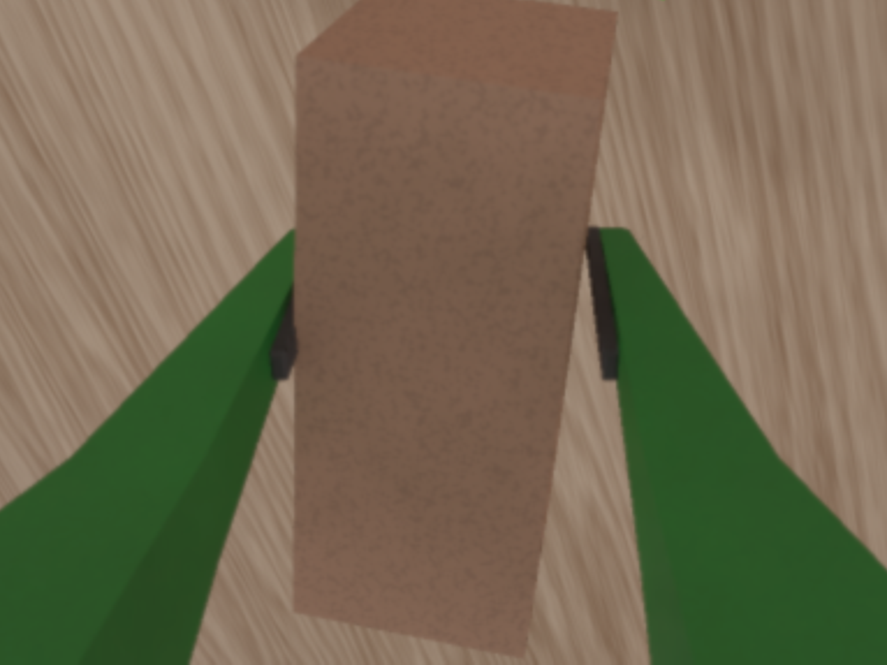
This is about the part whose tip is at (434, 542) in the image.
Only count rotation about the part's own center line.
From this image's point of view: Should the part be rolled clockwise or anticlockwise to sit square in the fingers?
Anticlockwise
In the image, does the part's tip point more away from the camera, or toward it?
Away
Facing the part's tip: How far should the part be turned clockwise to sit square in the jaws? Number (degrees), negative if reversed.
+8
